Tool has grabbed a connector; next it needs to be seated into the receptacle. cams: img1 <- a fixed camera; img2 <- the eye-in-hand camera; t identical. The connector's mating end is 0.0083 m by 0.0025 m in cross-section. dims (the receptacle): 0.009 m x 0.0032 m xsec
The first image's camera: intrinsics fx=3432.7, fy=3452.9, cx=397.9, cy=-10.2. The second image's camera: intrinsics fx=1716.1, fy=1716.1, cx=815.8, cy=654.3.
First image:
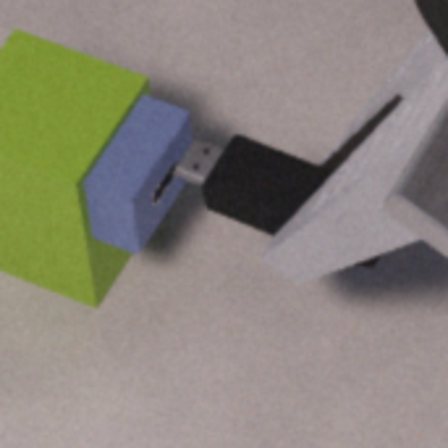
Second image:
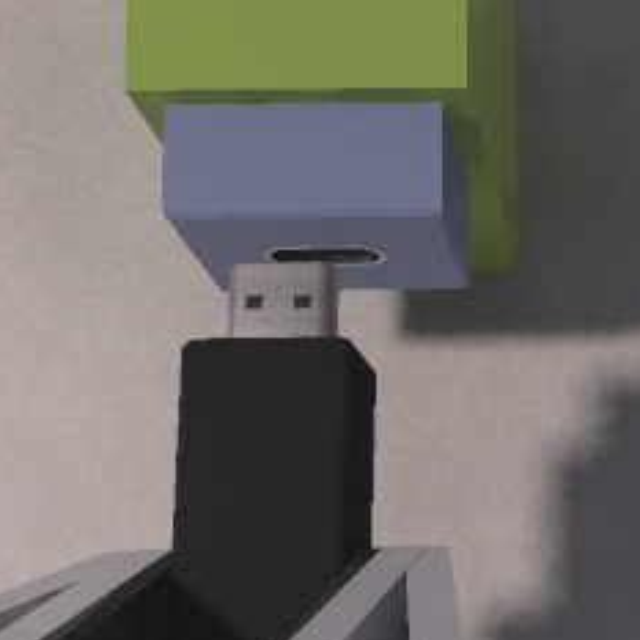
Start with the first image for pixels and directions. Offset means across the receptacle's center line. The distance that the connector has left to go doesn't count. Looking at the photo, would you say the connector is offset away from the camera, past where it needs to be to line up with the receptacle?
No

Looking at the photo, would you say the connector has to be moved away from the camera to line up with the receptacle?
Yes

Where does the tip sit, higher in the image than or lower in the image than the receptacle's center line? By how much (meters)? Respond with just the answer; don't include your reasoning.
Higher, 0.006 m

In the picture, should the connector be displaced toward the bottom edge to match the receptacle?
Yes
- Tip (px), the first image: [185, 156]
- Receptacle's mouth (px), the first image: [164, 183]
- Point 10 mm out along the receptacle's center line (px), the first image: [214, 202]
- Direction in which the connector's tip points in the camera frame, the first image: [-0.89, -0.33, 0.32]
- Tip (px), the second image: [284, 266]
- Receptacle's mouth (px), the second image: [325, 256]
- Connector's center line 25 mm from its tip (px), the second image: [272, 586]
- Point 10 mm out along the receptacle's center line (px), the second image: [324, 370]
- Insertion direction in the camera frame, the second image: [-0.04, -0.99, 0.16]
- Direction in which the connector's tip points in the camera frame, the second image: [-0.02, -0.99, 0.17]
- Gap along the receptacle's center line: 0.006 m
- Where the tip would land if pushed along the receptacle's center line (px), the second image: [285, 198]
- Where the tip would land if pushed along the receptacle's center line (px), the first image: [158, 146]

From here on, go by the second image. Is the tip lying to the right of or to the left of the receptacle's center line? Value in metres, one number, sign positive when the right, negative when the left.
-0.003

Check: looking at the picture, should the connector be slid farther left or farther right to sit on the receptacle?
Farther right
